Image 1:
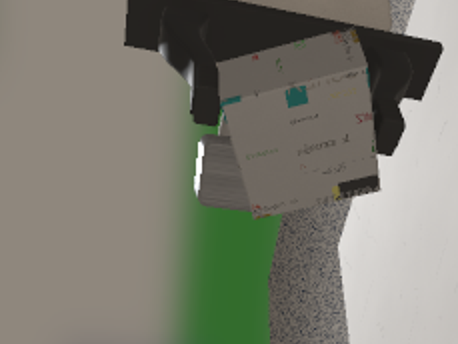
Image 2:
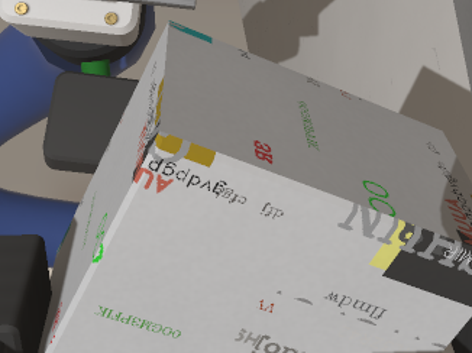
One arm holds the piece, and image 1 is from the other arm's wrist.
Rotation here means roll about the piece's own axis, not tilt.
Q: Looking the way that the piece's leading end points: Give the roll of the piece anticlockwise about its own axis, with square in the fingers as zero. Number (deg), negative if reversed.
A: -26
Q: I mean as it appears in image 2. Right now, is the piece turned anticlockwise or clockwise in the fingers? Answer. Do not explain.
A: clockwise
